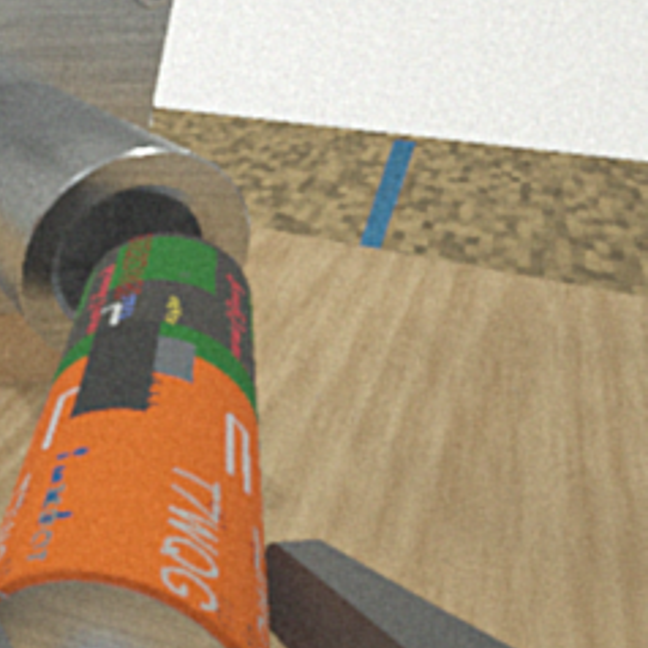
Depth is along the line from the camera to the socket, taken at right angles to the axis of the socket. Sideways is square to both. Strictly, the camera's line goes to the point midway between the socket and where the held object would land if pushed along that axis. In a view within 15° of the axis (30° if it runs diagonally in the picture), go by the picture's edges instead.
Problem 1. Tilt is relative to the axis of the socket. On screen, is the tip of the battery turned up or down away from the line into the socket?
up
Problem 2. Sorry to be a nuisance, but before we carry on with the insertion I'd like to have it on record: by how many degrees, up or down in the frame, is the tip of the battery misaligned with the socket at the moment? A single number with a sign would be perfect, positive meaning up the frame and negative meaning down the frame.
+19°
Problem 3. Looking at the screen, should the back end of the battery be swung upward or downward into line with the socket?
upward
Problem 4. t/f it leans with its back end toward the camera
true
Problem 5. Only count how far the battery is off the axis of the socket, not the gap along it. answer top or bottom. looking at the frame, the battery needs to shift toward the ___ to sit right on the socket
top
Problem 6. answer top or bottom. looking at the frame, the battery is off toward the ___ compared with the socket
bottom
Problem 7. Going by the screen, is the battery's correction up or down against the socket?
The correction is up on the screen.
